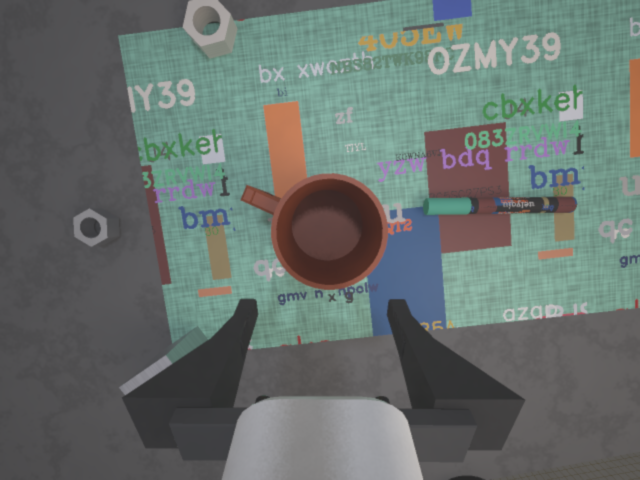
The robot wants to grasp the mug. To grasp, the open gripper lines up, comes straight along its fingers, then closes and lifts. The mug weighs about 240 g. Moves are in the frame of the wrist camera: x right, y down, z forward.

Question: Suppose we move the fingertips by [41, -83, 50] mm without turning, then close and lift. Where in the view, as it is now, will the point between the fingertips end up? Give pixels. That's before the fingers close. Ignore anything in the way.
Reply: [379, 173]

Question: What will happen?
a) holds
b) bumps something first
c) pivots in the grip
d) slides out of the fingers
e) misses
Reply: b

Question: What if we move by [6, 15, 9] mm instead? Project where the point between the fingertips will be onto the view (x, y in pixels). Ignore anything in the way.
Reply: [333, 329]

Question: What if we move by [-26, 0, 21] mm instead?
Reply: [279, 298]

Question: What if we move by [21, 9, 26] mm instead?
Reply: [355, 311]

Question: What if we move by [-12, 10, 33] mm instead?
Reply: [304, 309]

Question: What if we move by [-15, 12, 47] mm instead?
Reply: [301, 308]

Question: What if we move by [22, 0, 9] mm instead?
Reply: [361, 303]

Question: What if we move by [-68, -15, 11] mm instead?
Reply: [202, 276]

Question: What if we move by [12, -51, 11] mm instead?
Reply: [343, 212]
